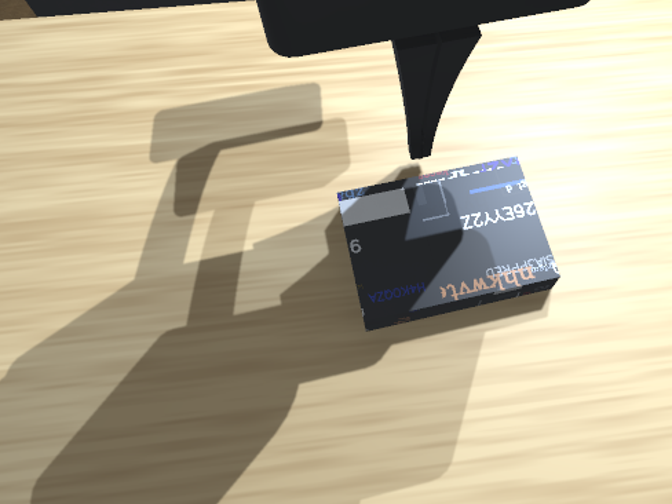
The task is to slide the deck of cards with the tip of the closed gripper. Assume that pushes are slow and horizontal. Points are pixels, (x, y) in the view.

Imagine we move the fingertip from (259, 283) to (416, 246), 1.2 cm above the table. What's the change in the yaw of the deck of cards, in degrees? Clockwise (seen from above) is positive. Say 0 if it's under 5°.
0
